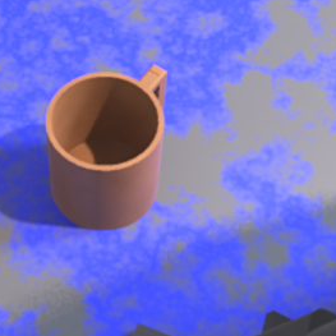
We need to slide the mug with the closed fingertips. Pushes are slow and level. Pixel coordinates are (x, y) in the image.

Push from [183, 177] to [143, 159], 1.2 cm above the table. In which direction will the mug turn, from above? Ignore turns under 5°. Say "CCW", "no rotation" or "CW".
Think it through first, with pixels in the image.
In the image, it goes mostly left.
The center of mass is at [109, 152]. Projected to the push's height, it's at [109, 169].
The push's line passes above the center of mass.
Pushing left, above the center of mass, turns it counterclockwise.
Answer: CCW
